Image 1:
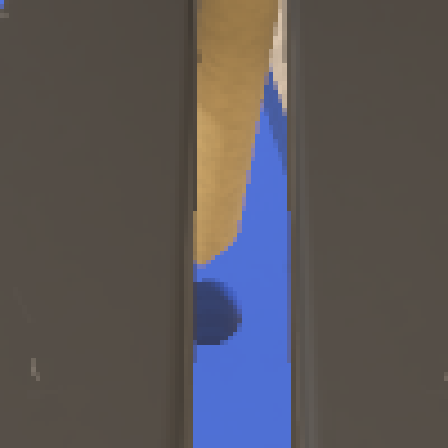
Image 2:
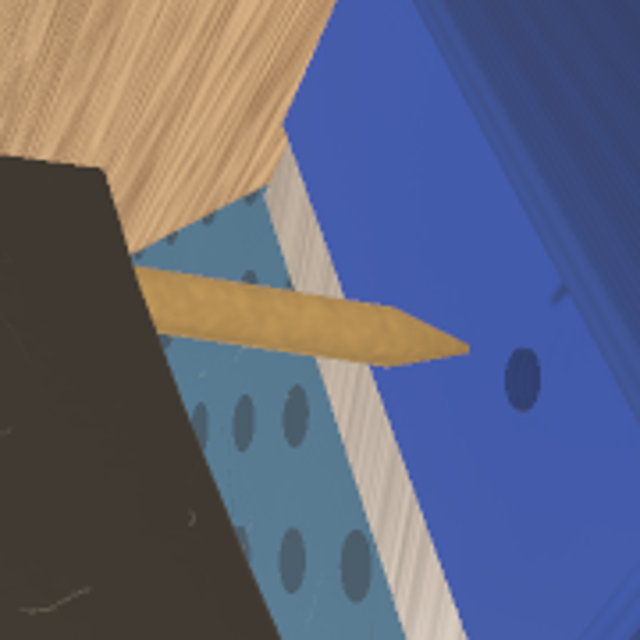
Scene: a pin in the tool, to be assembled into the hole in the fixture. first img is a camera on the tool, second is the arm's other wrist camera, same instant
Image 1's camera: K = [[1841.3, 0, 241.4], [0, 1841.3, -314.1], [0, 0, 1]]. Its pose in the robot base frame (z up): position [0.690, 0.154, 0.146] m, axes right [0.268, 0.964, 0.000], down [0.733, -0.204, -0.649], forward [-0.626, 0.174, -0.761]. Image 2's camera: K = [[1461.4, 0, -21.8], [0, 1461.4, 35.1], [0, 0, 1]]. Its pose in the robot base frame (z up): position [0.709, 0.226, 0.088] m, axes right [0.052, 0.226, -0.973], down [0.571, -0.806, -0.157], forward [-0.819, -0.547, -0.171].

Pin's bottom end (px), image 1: (201, 261)
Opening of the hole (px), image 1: (209, 312)
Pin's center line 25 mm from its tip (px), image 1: (229, 69)
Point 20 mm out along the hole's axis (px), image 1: (204, 166)
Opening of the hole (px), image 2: (522, 378)
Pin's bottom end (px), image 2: (467, 349)
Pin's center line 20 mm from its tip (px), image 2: (184, 305)
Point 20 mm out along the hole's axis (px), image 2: (228, 341)
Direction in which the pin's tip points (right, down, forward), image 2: [0.95, 0.19, 0.24]
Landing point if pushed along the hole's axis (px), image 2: (512, 354)
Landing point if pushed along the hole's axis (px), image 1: (202, 282)

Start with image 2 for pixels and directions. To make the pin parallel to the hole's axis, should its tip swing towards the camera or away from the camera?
Towards

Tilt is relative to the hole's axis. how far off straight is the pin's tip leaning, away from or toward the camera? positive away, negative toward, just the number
+4°

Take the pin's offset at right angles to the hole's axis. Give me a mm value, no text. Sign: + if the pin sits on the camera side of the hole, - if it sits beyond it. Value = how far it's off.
-1.4

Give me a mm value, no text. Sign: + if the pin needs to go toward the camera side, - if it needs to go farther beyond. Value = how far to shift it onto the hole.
1.4

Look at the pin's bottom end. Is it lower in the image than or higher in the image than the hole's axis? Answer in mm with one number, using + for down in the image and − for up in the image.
-1.4

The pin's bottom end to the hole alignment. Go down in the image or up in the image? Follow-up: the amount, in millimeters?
Down, 1.4 mm
